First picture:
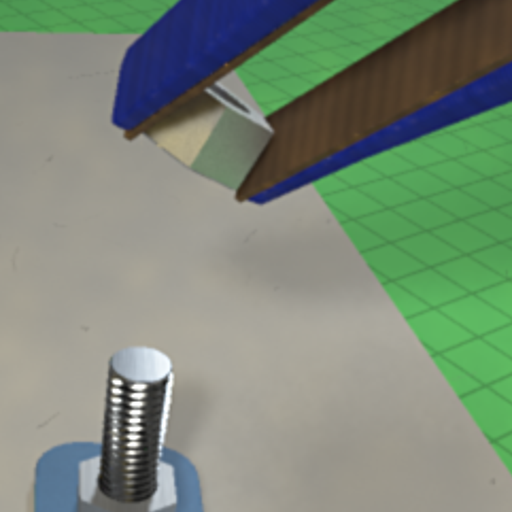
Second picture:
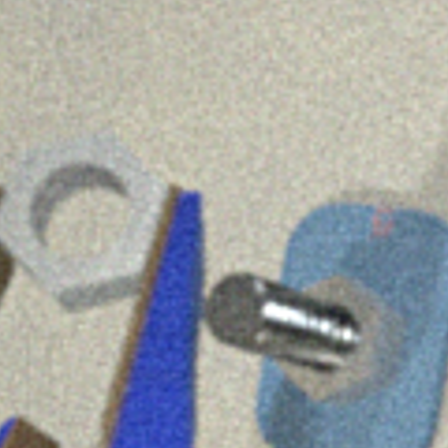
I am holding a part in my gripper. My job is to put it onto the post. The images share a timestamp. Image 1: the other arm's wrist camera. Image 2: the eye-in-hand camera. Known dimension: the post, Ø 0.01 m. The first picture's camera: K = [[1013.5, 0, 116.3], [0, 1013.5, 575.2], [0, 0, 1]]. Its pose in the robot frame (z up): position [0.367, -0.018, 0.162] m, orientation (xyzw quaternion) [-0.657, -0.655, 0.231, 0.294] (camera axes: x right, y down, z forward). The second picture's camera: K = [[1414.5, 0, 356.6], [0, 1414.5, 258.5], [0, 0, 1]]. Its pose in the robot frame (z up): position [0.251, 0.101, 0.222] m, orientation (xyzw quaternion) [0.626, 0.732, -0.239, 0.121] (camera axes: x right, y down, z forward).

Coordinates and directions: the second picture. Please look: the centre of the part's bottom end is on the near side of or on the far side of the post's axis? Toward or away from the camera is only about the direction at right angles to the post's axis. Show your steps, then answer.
The second picture: leading end at (94, 234), post at (233, 308)
The first picture: leading end at (180, 150), post at (141, 363)
Let g be the gap along the axis, d the offset away from the second picture's camera, and s the offset downward in the second picture
s ≈ -3.3 mm
In the second picture it looks 16.6 mm out along the axis: 0.58 g + 0.82 d + 0.01 s = 16.6
In the first picture it looks 27.9 mm out along the axis: 0.83 g + 0.01 d - 0.56 s = 27.9
Solving: g = 31.4 mm, d = -1.9 mm
Answer: near side

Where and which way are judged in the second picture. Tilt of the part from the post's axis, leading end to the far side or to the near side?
far side

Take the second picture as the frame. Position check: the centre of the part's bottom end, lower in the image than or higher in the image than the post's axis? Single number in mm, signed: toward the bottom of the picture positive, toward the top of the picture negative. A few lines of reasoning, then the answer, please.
Leading end at (94, 234), post at (233, 308)
Gap along the axis ≈ 31.6 mm
Pushed straight on, it lands at (252, 287)
Its miss has a component of 25.6 px toward the top of the picture
Scale that way ≈ 7.86 px/mm
Offset = 25.6 / 7.86 = 3.3 mm
Answer: -3.3

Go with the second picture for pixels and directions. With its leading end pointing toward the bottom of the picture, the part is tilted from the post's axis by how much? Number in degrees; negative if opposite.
+12
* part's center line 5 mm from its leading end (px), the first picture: (201, 115)
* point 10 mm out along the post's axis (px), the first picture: (147, 305)
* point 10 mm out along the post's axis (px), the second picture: (188, 294)
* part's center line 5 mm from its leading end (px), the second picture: (86, 220)
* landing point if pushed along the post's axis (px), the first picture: (154, 353)

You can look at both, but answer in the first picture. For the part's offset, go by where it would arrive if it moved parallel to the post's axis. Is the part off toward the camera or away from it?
away

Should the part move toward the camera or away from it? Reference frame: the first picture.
toward

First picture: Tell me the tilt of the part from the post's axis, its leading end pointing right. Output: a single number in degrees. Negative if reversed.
-26

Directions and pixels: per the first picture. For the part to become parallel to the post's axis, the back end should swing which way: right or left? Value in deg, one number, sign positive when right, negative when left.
-26
